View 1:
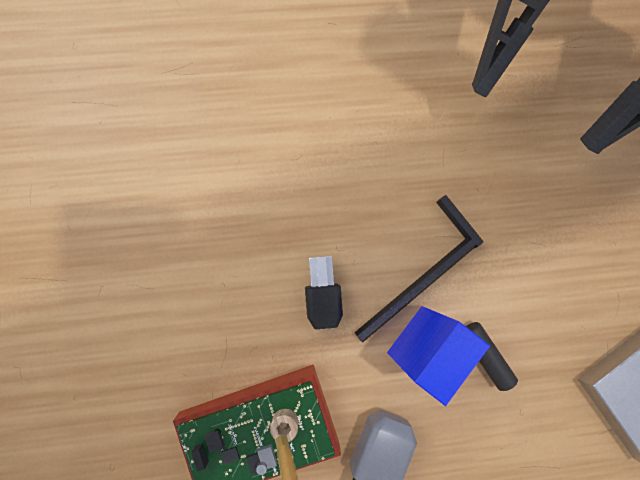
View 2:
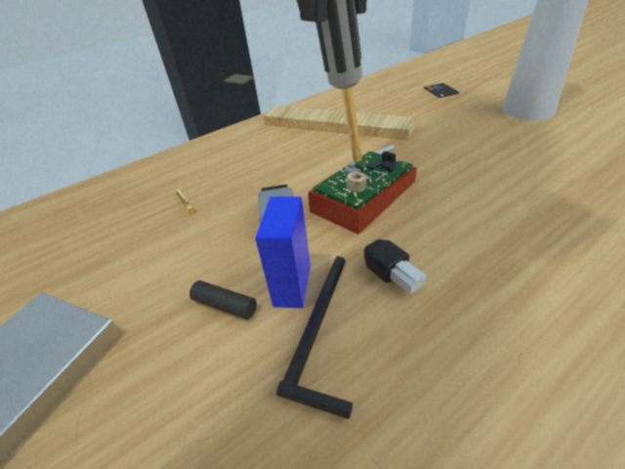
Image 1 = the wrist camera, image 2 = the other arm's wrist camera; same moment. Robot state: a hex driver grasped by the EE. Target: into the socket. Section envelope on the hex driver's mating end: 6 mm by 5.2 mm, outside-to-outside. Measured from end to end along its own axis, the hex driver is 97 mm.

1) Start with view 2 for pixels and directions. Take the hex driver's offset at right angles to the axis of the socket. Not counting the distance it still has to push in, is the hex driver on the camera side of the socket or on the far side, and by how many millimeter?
On the camera side, 0.8 mm.
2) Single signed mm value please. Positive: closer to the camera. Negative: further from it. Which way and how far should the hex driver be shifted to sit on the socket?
-0.8
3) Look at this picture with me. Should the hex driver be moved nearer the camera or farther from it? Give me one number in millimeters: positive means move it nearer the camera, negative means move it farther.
-0.8 mm
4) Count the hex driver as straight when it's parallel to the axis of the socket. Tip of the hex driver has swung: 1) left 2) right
2
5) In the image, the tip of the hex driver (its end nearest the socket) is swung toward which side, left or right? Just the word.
right
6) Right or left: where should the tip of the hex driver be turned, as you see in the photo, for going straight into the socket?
left
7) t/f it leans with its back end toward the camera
true
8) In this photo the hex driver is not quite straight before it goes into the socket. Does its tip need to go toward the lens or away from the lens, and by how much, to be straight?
Toward the lens, 6°
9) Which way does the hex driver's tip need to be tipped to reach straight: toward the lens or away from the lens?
Toward the lens, by 6°.
